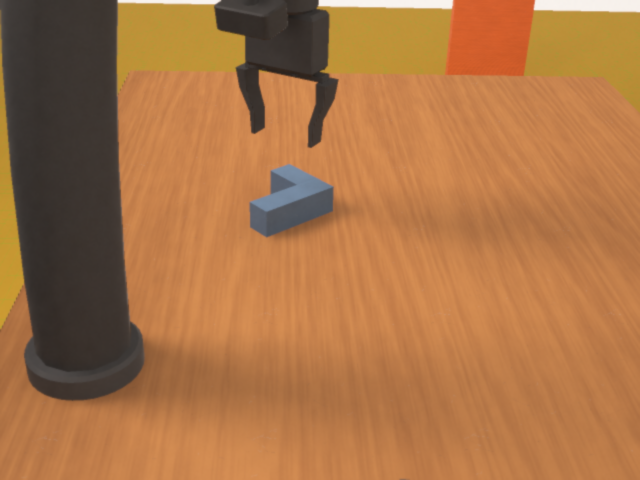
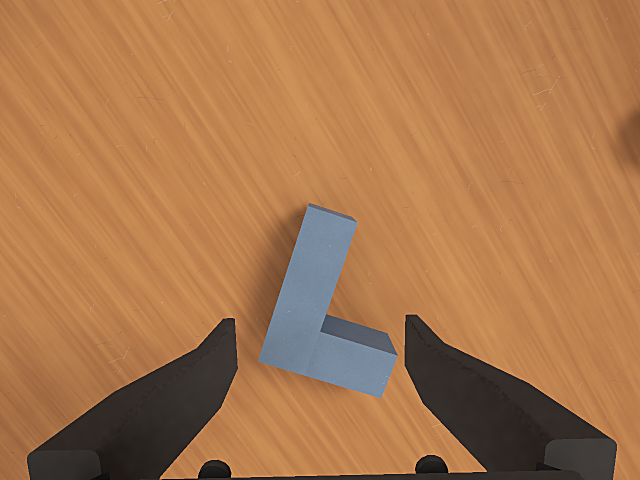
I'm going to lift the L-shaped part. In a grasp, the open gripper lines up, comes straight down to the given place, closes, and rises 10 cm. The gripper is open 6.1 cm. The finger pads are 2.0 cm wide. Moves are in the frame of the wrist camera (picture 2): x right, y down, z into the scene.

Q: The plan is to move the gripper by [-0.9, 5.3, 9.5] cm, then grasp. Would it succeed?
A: No
